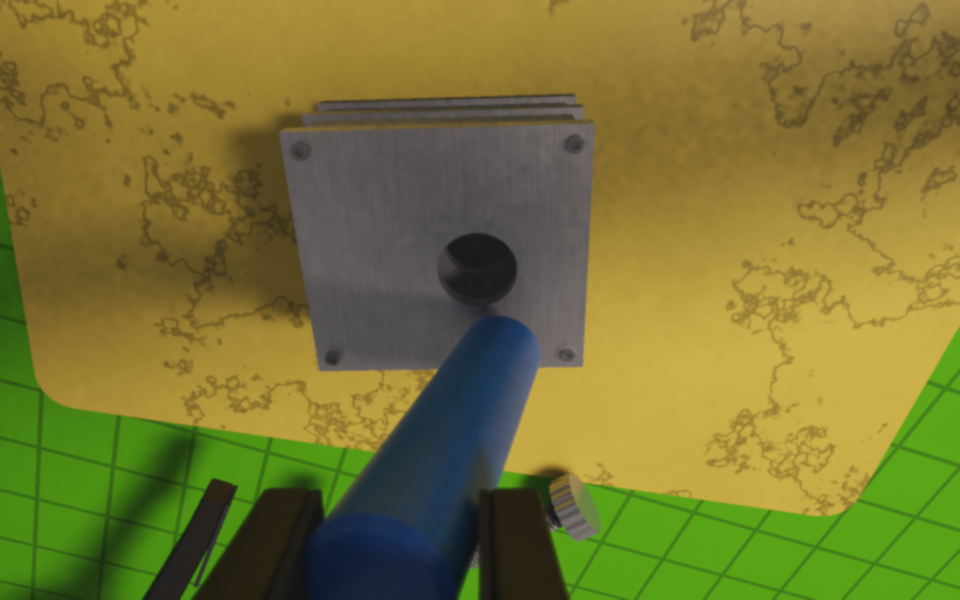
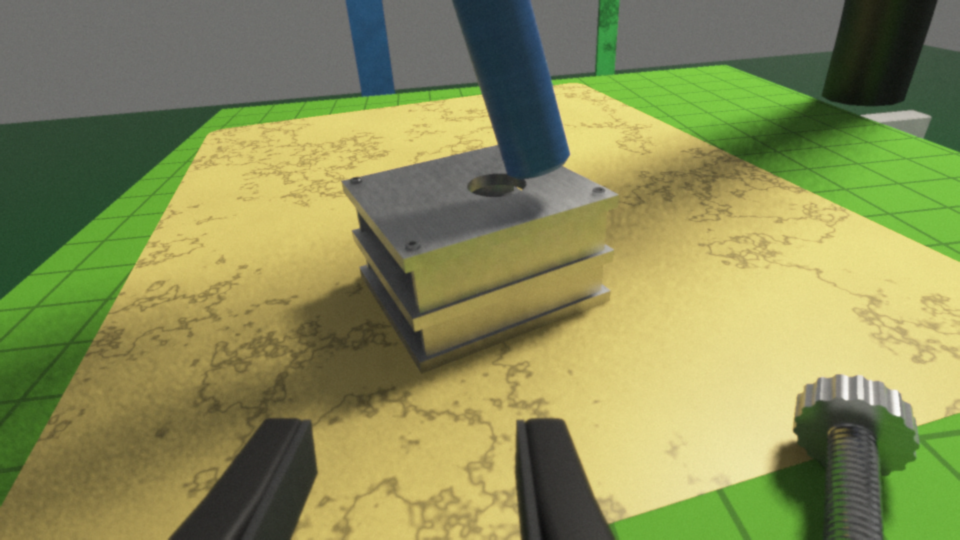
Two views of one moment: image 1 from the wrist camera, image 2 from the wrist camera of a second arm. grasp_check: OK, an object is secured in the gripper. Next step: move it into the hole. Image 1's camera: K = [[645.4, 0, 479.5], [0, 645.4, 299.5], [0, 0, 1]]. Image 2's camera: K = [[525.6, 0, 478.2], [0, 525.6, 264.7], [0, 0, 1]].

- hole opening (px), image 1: (477, 270)
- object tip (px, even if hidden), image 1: (501, 352)
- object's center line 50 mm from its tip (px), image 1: (464, 421)
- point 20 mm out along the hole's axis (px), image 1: (476, 299)
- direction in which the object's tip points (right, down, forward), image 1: [0.21, -0.25, 0.95]
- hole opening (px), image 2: (496, 184)
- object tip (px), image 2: (539, 167)
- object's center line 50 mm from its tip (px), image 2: (500, 31)
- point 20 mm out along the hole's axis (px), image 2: (494, 138)
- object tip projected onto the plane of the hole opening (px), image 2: (539, 198)
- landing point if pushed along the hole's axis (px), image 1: (500, 331)
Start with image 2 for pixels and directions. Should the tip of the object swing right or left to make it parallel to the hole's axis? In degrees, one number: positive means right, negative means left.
-15
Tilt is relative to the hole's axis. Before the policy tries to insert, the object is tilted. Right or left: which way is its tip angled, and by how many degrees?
Right, 15 degrees
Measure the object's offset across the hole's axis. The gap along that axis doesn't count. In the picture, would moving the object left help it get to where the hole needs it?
Yes
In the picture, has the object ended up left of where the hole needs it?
No
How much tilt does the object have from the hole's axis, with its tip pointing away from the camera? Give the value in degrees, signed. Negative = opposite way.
-5
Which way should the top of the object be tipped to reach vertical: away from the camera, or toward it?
toward
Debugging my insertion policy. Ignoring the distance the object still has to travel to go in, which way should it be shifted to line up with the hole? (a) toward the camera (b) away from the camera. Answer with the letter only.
b
